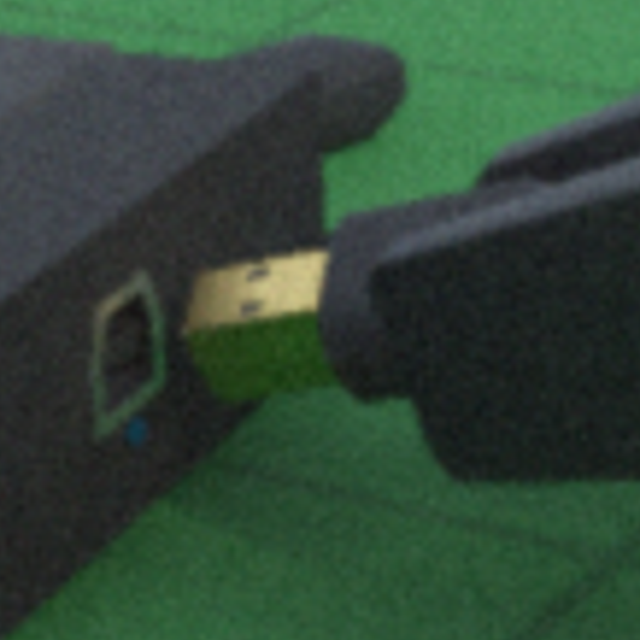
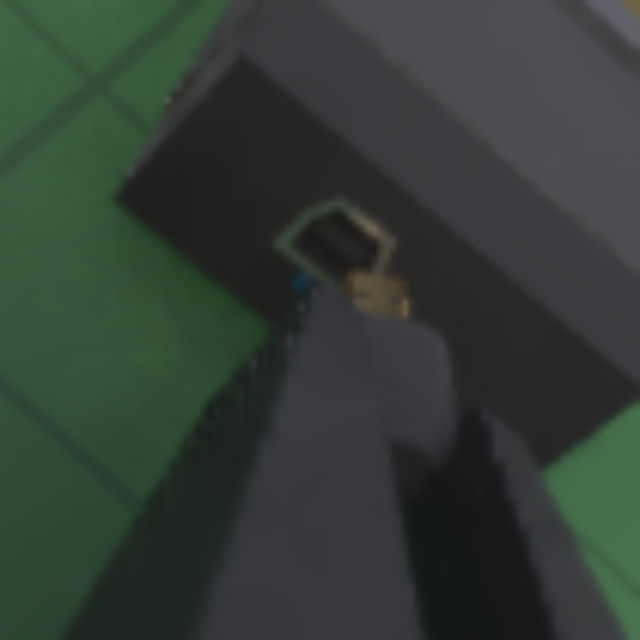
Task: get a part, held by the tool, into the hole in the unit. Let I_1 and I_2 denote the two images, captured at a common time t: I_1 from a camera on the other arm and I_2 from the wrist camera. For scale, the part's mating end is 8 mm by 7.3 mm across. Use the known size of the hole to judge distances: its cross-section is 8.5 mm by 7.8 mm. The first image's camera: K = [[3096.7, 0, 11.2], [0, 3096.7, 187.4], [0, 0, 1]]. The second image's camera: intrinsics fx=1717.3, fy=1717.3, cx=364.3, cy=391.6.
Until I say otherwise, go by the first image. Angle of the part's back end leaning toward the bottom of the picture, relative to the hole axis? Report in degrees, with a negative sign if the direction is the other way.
-15.9
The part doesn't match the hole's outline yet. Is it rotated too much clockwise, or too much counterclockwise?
It's rotated too much counterclockwise.
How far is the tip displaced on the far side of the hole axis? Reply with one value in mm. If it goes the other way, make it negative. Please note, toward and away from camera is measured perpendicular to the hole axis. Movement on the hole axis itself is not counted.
5.5
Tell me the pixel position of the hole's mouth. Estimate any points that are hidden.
[126, 350]
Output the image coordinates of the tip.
[208, 333]
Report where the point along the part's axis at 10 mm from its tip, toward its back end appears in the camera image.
[326, 313]
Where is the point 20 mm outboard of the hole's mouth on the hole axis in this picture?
[370, 385]
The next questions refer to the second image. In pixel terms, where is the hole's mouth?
[338, 247]
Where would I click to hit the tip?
[369, 303]
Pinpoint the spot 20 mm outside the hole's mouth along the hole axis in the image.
[293, 357]
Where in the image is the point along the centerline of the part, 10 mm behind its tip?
[372, 349]
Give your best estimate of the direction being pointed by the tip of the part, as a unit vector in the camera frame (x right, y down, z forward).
[-0.03, -0.50, 0.86]
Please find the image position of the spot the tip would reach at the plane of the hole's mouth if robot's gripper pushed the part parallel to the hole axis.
[377, 283]
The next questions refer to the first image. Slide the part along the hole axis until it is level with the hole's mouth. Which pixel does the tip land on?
[163, 327]
